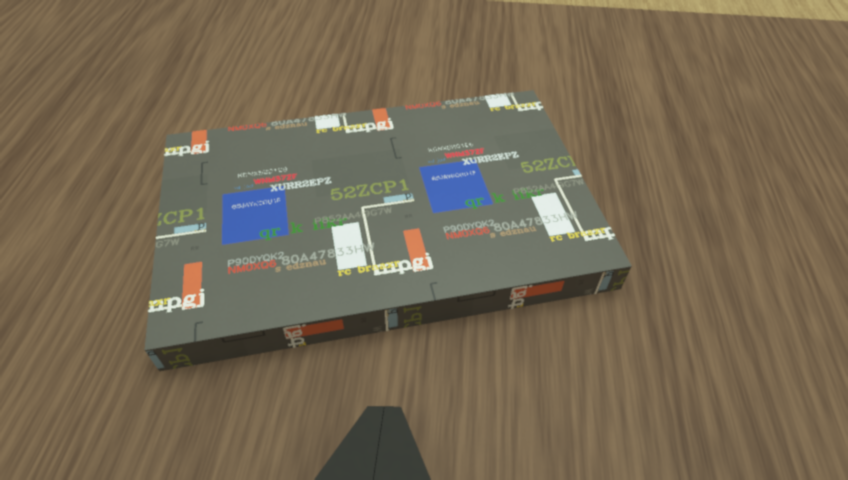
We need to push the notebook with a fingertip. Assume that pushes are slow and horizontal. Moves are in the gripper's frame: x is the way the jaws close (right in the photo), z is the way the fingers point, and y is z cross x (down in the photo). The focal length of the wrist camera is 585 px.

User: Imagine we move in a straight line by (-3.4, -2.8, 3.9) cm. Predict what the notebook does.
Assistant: It slides, and turns clockwise by about 15° (seen from above).
